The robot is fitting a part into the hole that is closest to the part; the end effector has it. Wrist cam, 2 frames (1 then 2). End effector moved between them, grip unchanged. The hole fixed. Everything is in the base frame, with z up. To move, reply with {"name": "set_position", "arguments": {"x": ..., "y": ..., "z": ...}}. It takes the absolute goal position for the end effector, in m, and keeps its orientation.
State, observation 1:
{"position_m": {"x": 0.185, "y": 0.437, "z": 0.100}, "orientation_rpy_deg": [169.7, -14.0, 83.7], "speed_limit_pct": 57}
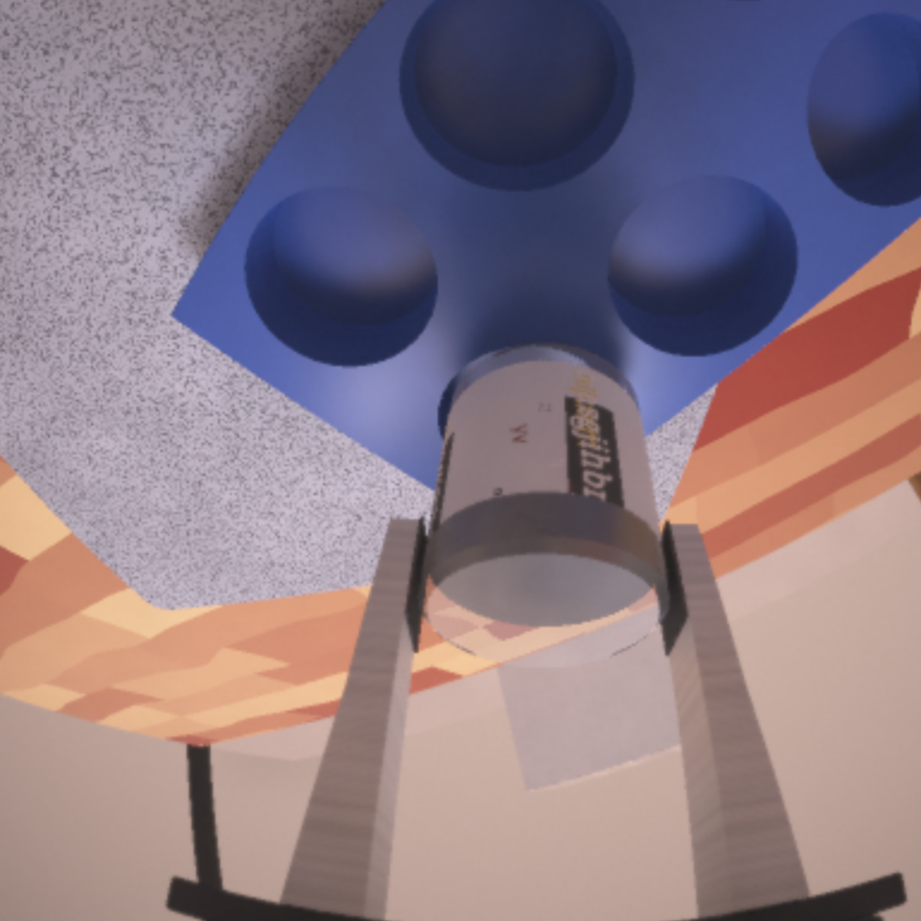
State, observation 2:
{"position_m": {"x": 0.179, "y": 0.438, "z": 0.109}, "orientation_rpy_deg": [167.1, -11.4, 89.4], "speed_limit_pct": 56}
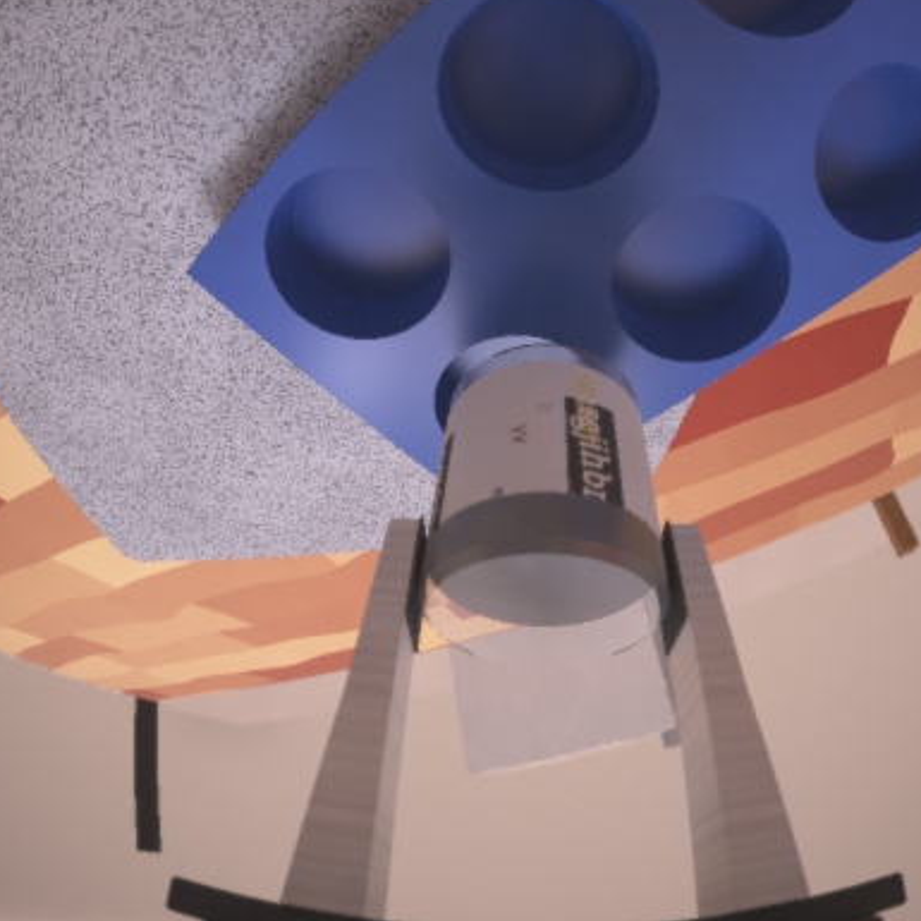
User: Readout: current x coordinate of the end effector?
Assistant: 0.179
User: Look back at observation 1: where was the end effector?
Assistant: {"x": 0.185, "y": 0.437, "z": 0.100}
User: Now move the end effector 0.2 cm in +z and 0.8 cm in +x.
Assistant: {"name": "set_position", "arguments": {"x": 0.187, "y": 0.438, "z": 0.111}}
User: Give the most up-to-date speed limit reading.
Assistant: 56%
